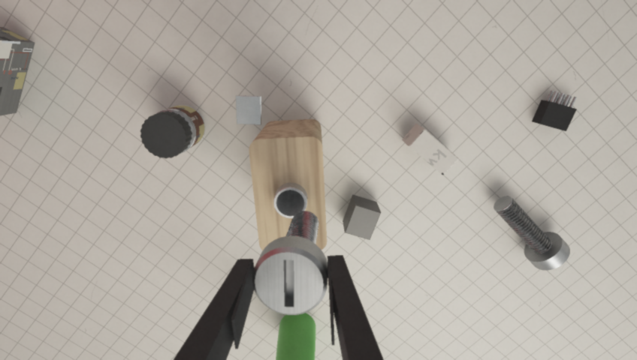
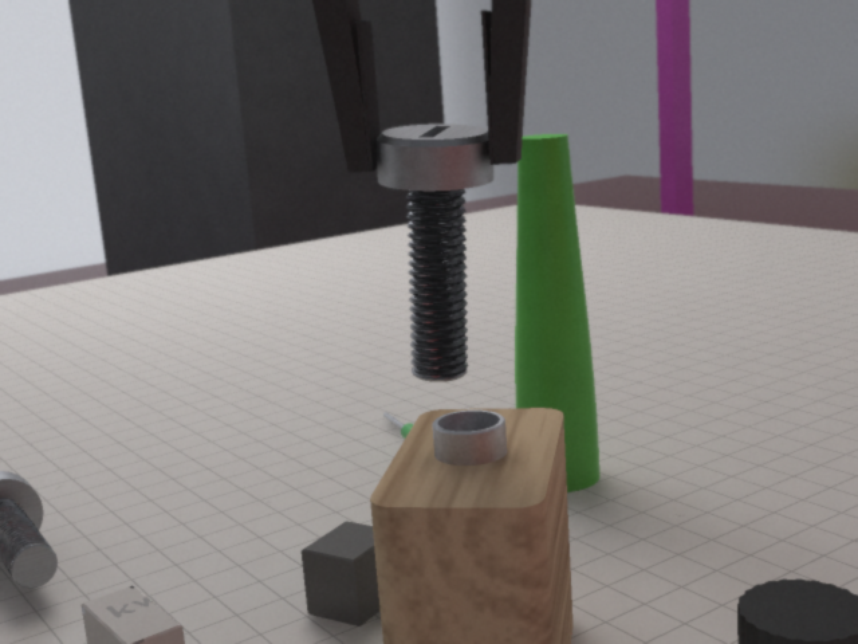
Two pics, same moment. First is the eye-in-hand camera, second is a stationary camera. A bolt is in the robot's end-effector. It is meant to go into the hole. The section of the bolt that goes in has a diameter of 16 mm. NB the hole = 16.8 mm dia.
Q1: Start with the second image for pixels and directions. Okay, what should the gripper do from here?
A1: Swing the bolt's back end 2.9° left and 4.3° to the far side, pivoting on its tip. Move the bolt 7.0 mm right and 9.6 mm to the near side. Then guide it straight in.
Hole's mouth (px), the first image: (290, 203)
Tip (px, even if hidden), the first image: (305, 223)
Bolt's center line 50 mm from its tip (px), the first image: (294, 264)
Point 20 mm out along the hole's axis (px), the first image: (287, 216)
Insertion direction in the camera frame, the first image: [-0.01, -0.31, 0.95]
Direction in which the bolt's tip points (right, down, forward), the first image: [0.06, -0.25, 0.97]
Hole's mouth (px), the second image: (468, 421)
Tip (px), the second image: (439, 372)
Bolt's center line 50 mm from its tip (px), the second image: (436, 194)
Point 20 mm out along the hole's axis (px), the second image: (463, 349)
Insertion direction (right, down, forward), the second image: [0.07, 0.97, 0.23]
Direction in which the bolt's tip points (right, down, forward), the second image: [0.02, 0.95, 0.31]
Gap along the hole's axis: 11.4 mm
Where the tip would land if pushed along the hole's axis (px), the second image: (442, 411)
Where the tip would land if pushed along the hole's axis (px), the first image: (305, 215)

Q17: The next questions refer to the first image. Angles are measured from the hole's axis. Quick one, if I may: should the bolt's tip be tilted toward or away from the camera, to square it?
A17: Toward
